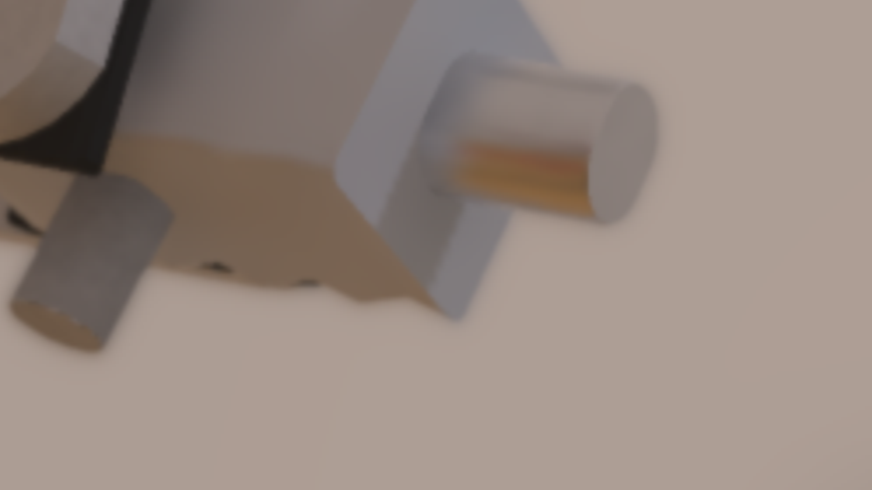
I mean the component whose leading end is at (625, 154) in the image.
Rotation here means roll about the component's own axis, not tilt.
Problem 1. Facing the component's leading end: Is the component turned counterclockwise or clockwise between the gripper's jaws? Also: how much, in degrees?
clockwise, 15.6°
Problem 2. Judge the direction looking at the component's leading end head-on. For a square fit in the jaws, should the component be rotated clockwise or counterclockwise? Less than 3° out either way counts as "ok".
counterclockwise
